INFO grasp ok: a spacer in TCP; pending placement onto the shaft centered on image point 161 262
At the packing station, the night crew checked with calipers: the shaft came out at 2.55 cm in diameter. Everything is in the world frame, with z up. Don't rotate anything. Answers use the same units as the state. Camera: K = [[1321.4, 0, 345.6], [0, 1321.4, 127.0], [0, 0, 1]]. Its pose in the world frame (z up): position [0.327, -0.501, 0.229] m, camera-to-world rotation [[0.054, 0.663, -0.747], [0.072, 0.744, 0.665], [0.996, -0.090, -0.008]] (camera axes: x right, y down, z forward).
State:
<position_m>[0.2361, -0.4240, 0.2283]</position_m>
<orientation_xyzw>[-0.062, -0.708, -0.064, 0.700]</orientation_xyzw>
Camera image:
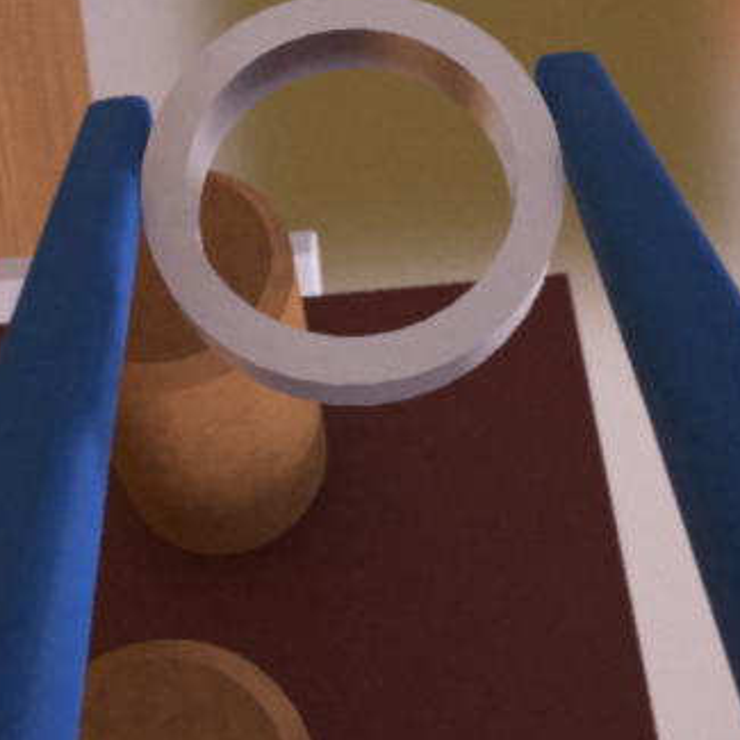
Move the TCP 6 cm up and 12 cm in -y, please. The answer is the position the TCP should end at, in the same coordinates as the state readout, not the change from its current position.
[0.2361, -0.5440, 0.2883]

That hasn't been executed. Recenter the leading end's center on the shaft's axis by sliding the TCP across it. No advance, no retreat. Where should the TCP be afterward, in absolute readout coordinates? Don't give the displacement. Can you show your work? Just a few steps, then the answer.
Now at [0.2361, -0.4240, 0.2283]
Move by [-0.0039, -0.0008, -0.0192]
x: 0.2361 - 0.0039 = 0.2322
y: -0.4240 - 0.0008 = -0.4248
z: 0.2283 - 0.0192 = 0.2091
Answer: [0.2322, -0.4248, 0.2091]
